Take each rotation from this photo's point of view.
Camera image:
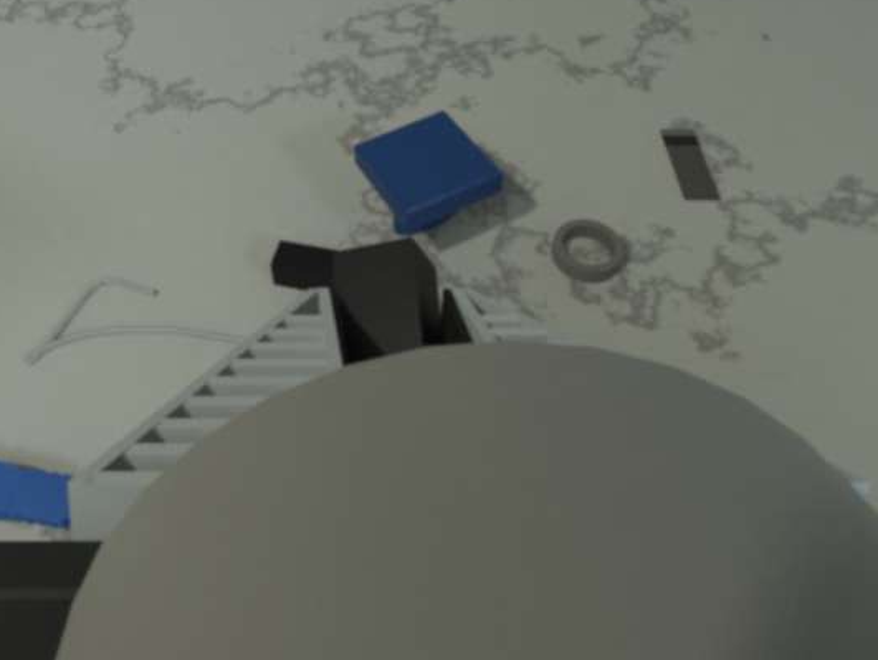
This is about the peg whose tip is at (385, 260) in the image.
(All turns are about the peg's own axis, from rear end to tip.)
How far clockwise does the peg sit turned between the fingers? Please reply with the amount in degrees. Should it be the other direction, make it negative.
-25

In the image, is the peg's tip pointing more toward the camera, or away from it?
Away

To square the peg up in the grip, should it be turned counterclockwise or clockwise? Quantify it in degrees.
Clockwise, 25°
